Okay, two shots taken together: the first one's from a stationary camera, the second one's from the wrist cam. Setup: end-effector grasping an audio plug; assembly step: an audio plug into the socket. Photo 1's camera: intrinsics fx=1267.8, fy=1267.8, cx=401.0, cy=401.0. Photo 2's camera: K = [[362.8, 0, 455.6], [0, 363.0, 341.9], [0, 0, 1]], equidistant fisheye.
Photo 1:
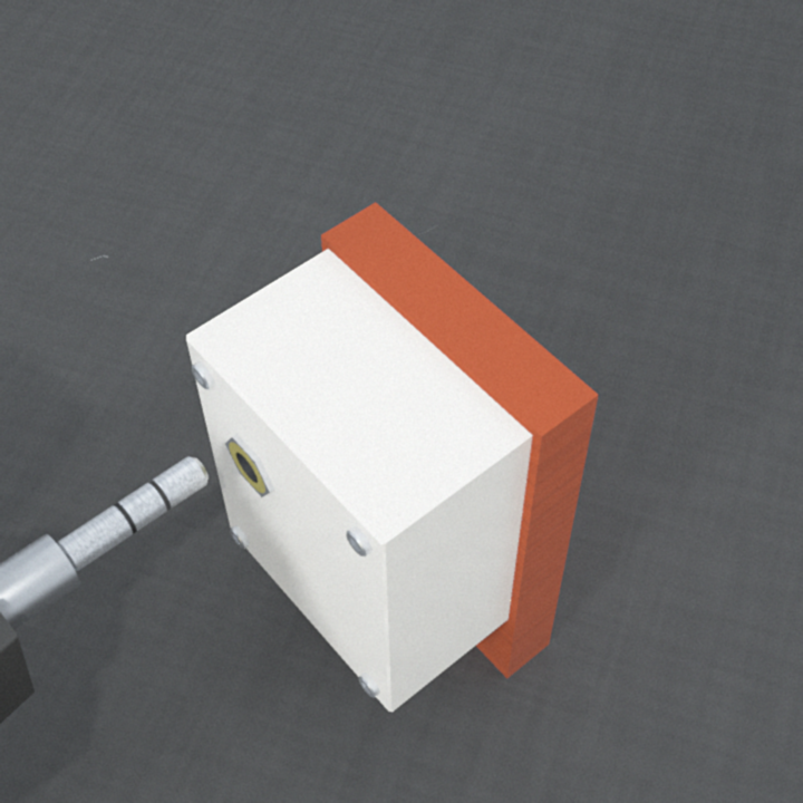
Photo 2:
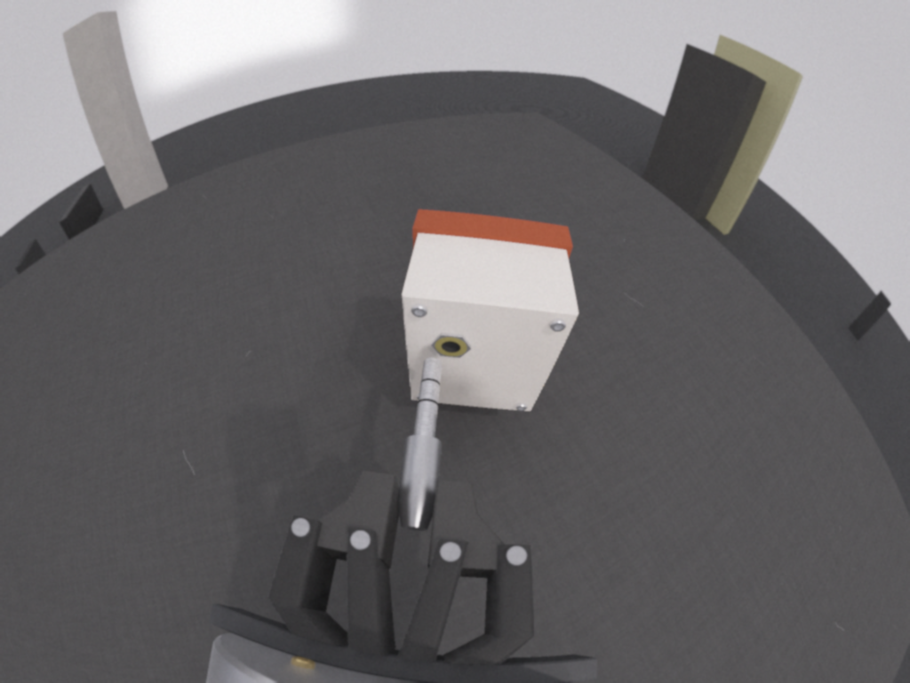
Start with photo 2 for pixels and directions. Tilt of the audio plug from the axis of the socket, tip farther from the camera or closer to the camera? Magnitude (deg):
2° farther

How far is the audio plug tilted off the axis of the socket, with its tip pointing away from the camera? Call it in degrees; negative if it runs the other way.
+2

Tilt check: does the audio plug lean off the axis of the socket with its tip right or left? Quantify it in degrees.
1° left

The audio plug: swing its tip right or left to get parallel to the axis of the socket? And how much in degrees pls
1° right

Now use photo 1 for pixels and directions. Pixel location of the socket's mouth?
(247, 467)

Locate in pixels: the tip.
(201, 468)

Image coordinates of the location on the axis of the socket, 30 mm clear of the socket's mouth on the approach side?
(110, 559)

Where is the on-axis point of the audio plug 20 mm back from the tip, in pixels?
(110, 528)

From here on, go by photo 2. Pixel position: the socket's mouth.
(451, 347)

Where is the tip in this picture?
(432, 361)

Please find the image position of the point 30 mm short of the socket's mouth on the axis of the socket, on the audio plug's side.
(442, 425)

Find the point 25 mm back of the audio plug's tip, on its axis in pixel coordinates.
(425, 427)

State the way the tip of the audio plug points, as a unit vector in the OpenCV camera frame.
[0.06, -0.78, 0.62]

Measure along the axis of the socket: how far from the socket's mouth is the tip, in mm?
7 mm

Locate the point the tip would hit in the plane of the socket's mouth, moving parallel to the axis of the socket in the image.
(435, 345)

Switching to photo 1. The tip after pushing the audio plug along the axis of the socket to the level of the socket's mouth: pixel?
(229, 449)

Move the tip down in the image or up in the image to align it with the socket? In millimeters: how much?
5 mm down

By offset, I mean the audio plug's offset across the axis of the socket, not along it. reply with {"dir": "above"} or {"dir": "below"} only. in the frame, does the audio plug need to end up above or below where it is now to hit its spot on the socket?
{"dir": "below"}
